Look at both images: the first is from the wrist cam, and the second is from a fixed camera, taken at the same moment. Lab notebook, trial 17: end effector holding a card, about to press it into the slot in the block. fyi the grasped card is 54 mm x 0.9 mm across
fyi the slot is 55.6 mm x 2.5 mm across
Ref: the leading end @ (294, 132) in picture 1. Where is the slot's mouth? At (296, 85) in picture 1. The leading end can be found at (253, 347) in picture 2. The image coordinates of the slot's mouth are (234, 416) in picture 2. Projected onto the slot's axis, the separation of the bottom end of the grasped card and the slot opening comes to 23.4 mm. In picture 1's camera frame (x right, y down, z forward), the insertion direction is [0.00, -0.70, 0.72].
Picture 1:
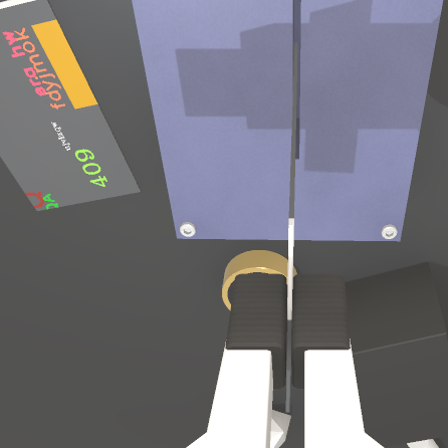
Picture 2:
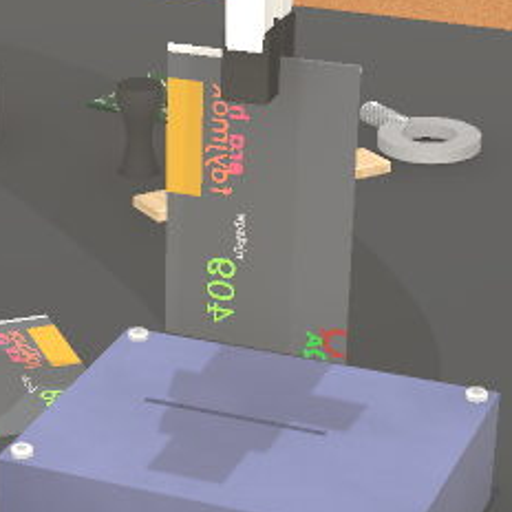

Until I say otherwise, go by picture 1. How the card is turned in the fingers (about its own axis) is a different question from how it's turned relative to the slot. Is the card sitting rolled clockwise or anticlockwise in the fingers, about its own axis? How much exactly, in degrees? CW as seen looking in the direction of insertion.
Clockwise, 2°
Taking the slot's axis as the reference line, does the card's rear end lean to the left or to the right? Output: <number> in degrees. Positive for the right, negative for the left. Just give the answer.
0
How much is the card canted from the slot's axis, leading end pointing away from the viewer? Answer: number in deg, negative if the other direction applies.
0
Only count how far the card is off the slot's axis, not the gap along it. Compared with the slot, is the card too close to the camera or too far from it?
Too far
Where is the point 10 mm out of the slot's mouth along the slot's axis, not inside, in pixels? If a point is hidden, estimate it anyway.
(296, 97)
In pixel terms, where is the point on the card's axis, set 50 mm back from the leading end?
(291, 227)
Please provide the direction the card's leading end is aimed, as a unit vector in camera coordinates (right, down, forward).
[0.00, -0.70, 0.72]
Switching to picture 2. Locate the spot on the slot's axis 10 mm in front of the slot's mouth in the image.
(234, 385)
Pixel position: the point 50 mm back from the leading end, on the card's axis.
(258, 182)
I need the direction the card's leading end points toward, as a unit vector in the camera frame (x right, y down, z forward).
[0.04, 0.89, 0.46]
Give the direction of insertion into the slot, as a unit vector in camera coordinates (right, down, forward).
[0.04, 0.89, 0.46]
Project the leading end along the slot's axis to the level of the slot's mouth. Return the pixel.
(251, 420)
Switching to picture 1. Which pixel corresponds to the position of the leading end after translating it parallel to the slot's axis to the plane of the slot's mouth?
(295, 101)
